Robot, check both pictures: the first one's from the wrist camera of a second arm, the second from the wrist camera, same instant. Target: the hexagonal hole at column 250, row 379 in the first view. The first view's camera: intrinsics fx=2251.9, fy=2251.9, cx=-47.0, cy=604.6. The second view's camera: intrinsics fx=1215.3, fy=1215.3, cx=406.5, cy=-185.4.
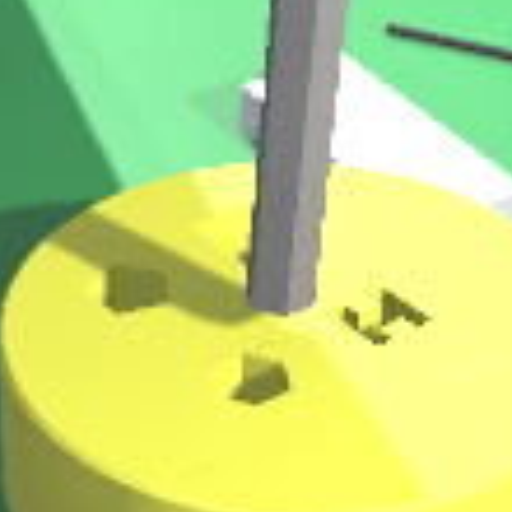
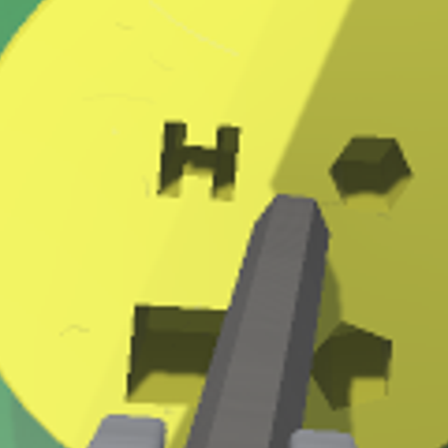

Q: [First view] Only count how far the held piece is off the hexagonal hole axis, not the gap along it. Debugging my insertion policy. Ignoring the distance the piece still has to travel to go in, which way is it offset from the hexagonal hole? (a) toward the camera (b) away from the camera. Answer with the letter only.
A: b
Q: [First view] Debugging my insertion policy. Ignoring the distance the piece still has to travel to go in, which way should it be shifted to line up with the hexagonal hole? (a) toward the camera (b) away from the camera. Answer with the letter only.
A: a
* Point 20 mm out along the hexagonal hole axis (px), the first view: (256, 264)
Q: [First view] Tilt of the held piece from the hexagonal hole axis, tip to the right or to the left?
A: Left
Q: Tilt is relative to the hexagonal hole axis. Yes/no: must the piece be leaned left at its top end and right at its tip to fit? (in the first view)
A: yes
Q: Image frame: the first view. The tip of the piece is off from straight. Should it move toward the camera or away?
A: away
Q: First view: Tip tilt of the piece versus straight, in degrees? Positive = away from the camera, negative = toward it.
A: -4°
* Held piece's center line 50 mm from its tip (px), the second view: (248, 420)
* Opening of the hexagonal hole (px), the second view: (371, 173)
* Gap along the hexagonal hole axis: 5.8 mm
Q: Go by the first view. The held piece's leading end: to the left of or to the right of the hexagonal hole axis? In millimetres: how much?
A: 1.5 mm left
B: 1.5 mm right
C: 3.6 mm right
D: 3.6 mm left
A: C
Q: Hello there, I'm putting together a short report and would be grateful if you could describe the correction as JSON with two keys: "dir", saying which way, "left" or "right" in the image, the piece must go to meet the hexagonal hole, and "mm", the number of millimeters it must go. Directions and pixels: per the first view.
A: {"dir": "left", "mm": 3.6}
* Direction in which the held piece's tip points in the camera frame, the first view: [0.01, 0.78, 0.63]
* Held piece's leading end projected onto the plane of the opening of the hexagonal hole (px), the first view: (277, 329)
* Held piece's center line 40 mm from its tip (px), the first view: (304, 44)
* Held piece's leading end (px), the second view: (292, 228)
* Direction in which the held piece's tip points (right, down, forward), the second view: [-0.01, -0.05, 1.00]
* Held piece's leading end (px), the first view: (279, 297)
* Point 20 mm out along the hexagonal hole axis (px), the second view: (379, 221)
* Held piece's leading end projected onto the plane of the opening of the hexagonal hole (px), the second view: (292, 214)
